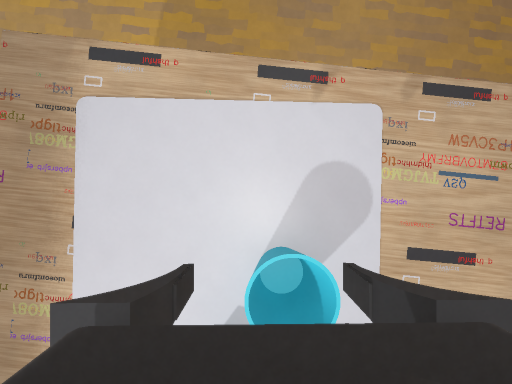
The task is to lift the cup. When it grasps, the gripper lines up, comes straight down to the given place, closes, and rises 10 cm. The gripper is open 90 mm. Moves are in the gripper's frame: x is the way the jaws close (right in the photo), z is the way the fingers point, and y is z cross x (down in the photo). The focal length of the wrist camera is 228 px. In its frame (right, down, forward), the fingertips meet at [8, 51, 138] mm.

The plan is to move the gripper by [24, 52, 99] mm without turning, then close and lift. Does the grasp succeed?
Yes
